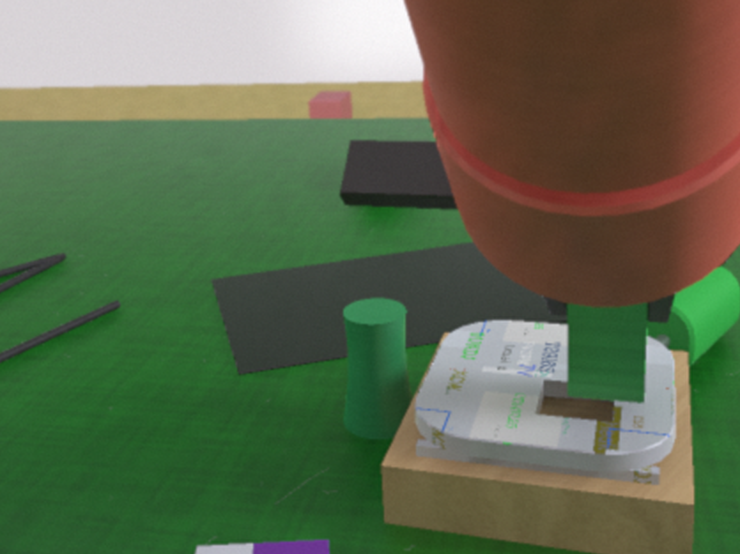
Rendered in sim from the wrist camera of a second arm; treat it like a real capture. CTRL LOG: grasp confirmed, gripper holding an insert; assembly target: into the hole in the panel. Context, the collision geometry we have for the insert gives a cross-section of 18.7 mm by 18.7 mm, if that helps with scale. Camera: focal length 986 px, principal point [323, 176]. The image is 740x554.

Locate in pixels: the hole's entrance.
[576, 399]
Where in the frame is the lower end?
[607, 384]
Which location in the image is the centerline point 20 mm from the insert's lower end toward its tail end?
[608, 313]
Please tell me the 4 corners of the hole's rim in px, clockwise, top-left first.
[543, 379], [615, 385], [612, 422], [535, 414]
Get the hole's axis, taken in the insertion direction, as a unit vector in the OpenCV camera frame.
[0.07, 0.96, 0.28]
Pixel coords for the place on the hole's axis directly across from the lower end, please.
[576, 381]
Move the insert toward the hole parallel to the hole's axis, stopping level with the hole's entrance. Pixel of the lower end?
[607, 402]
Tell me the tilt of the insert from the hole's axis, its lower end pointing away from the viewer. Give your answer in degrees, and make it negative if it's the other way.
0.0
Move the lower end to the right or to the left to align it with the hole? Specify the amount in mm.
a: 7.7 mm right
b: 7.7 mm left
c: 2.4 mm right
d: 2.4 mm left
b
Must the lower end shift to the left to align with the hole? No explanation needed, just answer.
Yes
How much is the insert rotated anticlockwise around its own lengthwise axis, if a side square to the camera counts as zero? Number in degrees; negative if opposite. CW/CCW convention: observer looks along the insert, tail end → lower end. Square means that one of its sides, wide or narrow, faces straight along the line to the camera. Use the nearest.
-2.6
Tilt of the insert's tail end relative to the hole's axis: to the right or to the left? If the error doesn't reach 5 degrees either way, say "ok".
ok
